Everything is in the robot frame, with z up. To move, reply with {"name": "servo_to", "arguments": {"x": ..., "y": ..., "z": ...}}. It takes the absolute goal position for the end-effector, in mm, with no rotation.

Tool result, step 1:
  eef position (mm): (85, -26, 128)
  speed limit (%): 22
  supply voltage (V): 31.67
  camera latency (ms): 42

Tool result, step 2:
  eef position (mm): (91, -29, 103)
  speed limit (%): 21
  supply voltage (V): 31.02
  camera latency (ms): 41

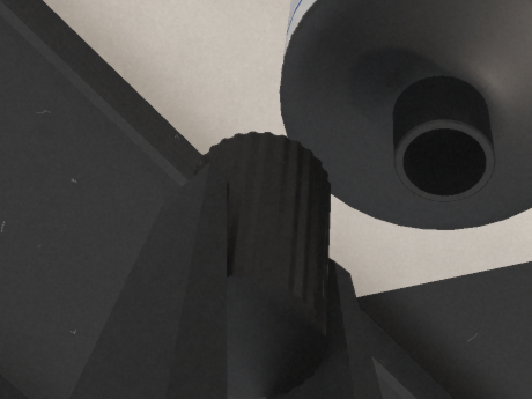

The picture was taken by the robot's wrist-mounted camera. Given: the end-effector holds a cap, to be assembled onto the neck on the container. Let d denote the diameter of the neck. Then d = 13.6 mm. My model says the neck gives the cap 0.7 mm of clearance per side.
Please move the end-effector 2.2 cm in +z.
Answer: {"name": "servo_to", "arguments": {"x": 91, "y": -29, "z": 125}}
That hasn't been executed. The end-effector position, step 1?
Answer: (85, -26, 128)
